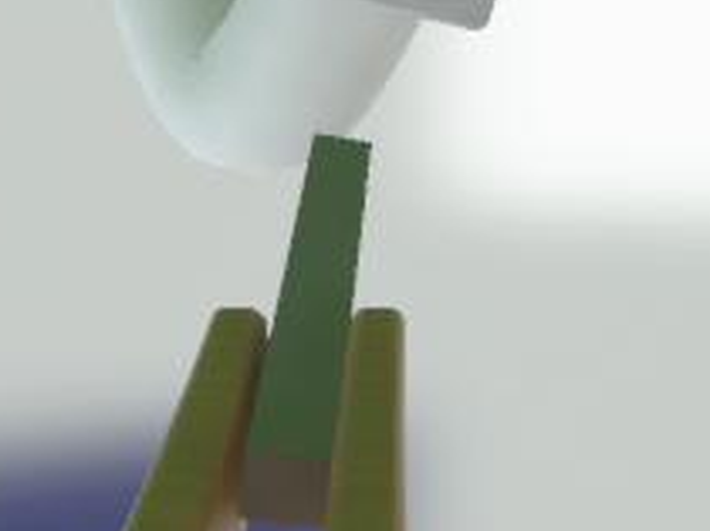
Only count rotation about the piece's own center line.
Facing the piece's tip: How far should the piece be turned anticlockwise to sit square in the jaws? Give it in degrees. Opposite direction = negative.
-10

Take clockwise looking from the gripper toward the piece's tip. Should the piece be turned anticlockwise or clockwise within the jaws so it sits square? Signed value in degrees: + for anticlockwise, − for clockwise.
+10

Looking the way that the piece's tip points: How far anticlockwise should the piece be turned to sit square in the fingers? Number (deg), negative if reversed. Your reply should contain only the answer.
+10

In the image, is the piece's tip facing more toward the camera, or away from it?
Away
